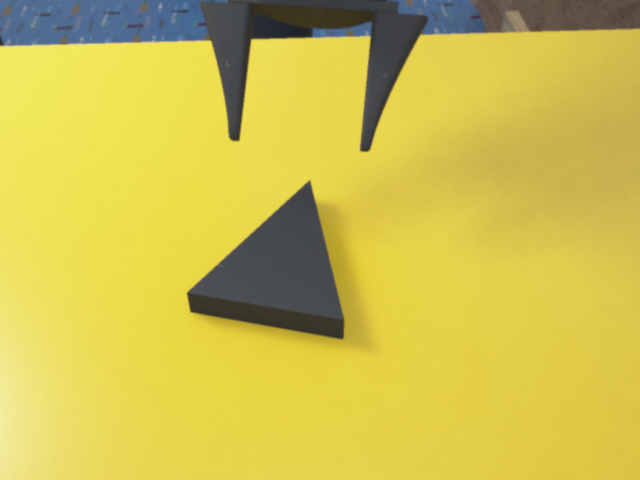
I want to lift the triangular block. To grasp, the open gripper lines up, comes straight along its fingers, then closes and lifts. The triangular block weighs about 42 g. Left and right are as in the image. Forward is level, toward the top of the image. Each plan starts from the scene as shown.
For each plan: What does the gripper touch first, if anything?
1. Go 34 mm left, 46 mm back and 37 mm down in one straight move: The triangular block
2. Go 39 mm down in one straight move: Nothing
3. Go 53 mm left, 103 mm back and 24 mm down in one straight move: Nothing
